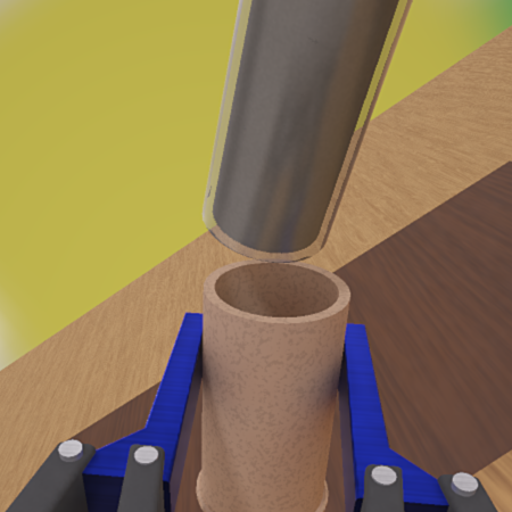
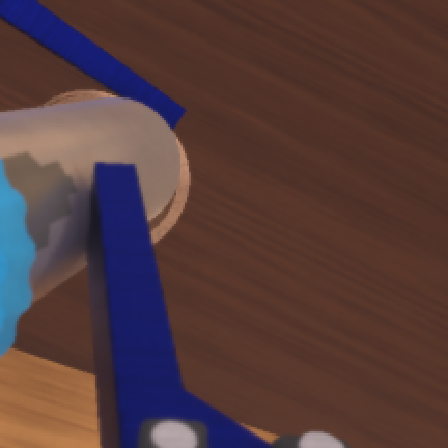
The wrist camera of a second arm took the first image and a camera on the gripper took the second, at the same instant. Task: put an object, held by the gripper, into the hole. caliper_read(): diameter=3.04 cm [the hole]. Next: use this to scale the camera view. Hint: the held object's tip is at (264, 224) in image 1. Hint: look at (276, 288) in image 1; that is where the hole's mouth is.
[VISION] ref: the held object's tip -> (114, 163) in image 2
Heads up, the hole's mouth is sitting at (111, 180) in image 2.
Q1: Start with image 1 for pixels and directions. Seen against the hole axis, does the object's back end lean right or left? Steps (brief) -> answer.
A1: Tip at (264, 224)
30 mm back along its center line: (298, 98)
If it were straight, that would be at (273, 82)
The difference has a component of 25.8 px right
At about 5.09 px/mm, that's 25.8 / 5.09 = 5.1 mm
Its back end leans asin(5.1 / 30) = 10° that way, so its tip points left
Answer: right

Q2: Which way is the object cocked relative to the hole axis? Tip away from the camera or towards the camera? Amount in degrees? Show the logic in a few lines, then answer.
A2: If it were straight, the object would be seen about 70° from end-on
It's seen about 55° from end-on
Its back end leans 70 - 55 = 15° towards the camera, so its tip points away from the camera
Answer: 15° away

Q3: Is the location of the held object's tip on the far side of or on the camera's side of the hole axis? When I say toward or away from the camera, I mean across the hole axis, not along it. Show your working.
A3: Tip at (264, 224), hole at (276, 288)
Gap along the axis ≈ 17.6 mm
Pushed straight in, it lands at (260, 294)
Its miss has a component of 7.6 px towards the camera
Scale that way ≈ 1.82 px/mm
Offset = 7.6 / 1.82 = 4.2 mm
Answer: camera's side

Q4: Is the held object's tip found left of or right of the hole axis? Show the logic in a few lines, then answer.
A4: Tip at (264, 224), hole at (276, 288)
Gap along the axis ≈ 17.6 mm
Pushed straight in, it lands at (260, 294)
Its miss has a component of 15.6 px left
Scale that way ≈ 4.15 px/mm
Offset = 15.6 / 4.15 = 3.8 mm
Answer: left
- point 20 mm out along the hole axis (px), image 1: (282, 209)
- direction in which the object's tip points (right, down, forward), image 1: [-0.17, 0.68, 0.72]
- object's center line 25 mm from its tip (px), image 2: (88, 173)
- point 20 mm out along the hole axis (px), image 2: (121, 189)
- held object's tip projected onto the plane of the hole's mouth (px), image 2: (105, 157)
